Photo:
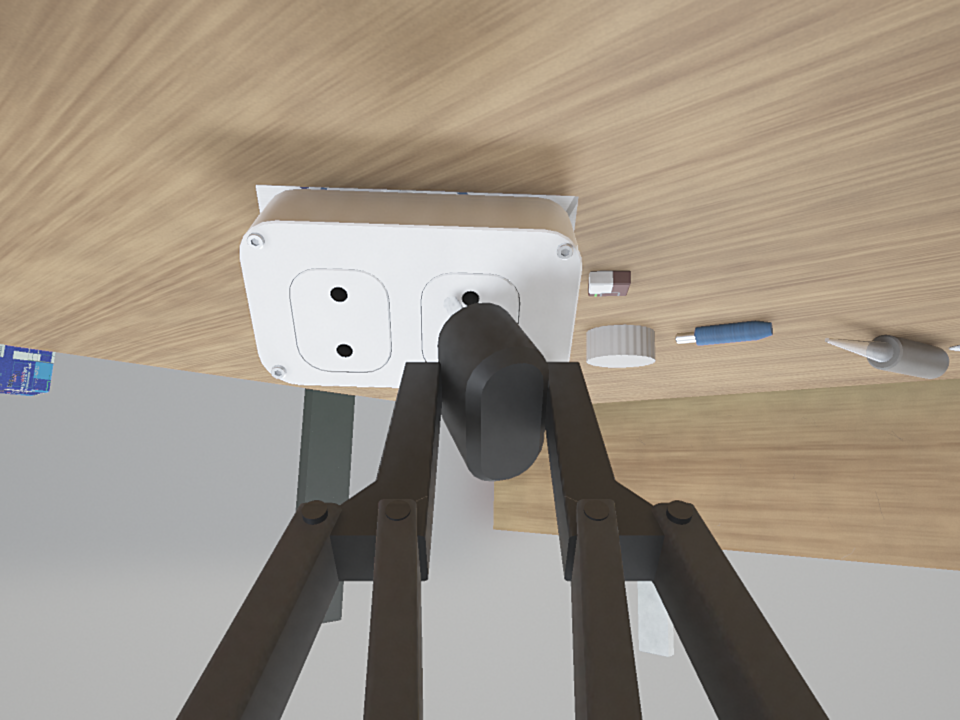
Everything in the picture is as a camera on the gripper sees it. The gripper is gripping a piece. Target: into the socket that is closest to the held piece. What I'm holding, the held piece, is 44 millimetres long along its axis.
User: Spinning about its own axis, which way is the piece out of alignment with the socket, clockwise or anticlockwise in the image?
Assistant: It's out anticlockwise.
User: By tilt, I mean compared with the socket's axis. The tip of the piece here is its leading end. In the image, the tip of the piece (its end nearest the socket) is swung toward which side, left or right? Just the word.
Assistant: left
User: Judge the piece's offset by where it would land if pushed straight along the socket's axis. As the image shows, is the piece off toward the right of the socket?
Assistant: No
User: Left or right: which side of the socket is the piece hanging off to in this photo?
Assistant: left
